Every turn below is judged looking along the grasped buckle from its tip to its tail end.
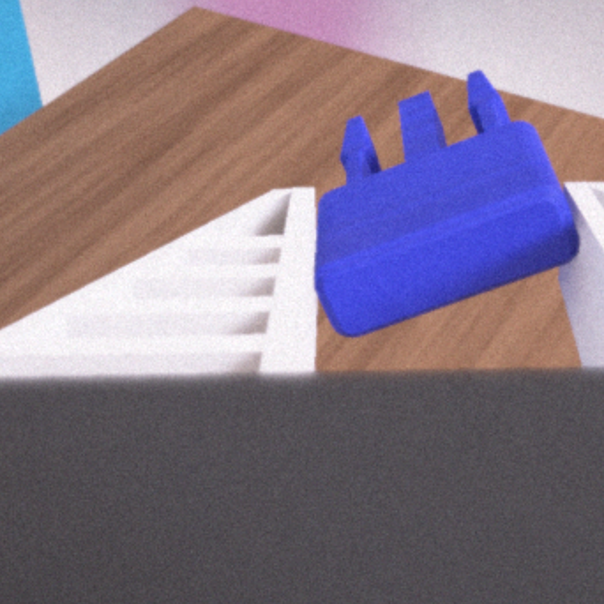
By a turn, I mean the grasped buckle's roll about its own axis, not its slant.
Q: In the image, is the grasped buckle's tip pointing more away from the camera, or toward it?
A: away
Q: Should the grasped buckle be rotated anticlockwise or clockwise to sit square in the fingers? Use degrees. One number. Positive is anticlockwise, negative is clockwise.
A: 21
